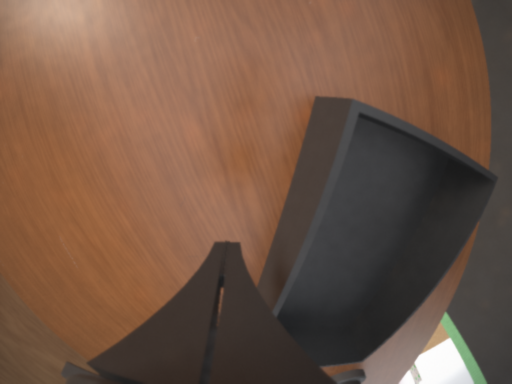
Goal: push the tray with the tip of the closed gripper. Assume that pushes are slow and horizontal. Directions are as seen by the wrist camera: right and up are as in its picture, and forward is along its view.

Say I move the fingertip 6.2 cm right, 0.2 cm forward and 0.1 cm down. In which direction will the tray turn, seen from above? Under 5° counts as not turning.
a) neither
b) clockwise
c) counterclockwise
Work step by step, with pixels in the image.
The push goes from (227, 247) to (348, 245).
In the image, it goes mostly right.
The center of mass is at (352, 269). Projected to the push's height, it's at (365, 295).
The push's line passes above the center of mass.
Pushing right, above the center of mass, turns it clockwise.
Answer: b

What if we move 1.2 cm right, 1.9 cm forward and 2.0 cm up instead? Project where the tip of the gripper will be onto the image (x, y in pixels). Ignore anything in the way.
(252, 204)

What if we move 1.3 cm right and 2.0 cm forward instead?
(254, 239)

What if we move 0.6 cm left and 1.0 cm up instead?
(214, 227)

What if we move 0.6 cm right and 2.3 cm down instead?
(240, 290)

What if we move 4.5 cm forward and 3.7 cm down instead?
(236, 281)

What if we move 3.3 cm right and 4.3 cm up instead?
(294, 159)
